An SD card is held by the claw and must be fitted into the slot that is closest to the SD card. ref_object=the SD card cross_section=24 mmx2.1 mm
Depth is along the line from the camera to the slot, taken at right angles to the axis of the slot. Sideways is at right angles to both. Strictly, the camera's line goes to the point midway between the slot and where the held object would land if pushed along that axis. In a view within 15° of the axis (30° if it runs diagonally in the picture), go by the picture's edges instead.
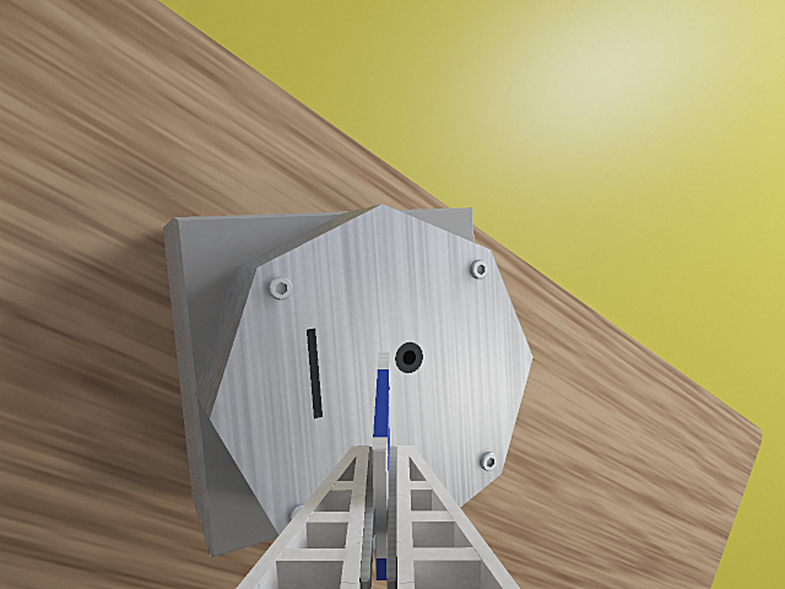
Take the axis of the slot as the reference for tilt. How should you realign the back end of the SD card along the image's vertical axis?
Tilt it up

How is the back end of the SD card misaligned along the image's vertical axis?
Tilted down

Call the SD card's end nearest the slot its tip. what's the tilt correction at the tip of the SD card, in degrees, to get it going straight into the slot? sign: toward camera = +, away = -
+14.5°

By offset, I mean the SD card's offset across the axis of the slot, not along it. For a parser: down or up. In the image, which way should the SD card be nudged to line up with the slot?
down

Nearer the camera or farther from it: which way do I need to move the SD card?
Nearer the camera.

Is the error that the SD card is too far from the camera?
Yes
